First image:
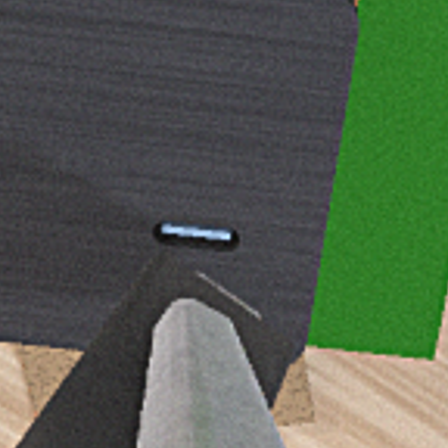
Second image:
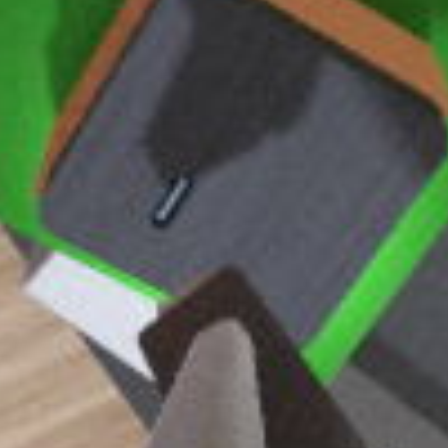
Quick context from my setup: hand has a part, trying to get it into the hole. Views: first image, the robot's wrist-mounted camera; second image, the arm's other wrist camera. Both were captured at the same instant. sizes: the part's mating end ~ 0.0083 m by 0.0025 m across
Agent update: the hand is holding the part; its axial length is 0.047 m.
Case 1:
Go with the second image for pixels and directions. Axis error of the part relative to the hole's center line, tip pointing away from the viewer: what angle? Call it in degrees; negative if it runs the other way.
5

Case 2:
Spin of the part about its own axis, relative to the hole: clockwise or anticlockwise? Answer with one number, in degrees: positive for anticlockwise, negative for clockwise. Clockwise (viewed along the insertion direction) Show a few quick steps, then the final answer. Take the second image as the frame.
Across its tip, its midline runs from [157, 315] to [213, 274]
Matched to the hole, that would run from [168, 323] to [202, 265]
So it's rolled about 26° clockwise
So: -26

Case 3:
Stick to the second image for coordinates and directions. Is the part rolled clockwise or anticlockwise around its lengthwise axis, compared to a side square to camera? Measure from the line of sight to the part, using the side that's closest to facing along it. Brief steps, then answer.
Across its tip, its midline runs from [157, 315] to [213, 274]
Square to the camera, that would run from [155, 312] to [215, 277]
So it's rolled about 7° anticlockwise
So: Anticlockwise

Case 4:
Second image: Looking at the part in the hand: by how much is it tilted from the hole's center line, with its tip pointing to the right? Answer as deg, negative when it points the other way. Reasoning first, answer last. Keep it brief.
Tip at [185, 294]
30 mm back along its center line: [257, 418]
If it were straight, that would be at [176, 441]
The difference has a component of 78.6 px to the right
At about 10.21 px/mm, that's 78.6 / 10.21 = 7.7 mm
Its back end leans asin(7.7 / 30) = 15° that way, so its tip points to the left
So: -15

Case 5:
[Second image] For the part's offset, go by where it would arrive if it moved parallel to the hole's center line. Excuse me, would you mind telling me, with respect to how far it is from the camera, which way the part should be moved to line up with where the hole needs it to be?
Nearer the camera

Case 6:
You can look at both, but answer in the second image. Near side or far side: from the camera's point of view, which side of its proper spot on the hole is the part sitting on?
Far side

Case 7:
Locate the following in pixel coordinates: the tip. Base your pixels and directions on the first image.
[221, 302]

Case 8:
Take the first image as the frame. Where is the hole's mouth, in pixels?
[196, 236]

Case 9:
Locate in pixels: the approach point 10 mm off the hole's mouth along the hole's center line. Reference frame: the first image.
[193, 290]

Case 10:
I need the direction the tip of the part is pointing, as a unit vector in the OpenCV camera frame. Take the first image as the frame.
[0.21, -0.25, 0.94]

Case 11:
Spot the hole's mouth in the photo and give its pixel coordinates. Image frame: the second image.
[172, 201]

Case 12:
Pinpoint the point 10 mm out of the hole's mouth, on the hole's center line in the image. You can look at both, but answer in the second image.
[169, 235]

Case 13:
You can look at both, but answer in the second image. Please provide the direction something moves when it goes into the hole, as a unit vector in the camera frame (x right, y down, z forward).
[-0.03, -0.43, 0.90]

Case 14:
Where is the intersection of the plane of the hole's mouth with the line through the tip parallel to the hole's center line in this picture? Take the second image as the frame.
[189, 229]

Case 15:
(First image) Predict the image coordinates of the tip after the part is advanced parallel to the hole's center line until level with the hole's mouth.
[224, 204]

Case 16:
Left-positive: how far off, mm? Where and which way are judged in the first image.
-2.6 mm

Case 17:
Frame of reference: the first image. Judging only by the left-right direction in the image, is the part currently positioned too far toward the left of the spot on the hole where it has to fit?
No
